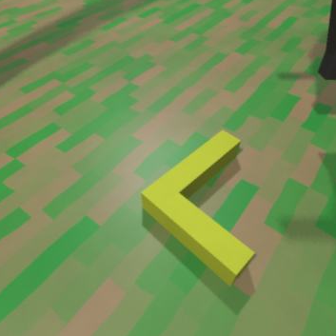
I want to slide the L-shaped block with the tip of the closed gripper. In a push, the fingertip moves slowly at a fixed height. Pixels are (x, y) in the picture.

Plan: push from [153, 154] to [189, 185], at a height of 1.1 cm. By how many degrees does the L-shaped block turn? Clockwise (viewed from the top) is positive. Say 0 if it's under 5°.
0
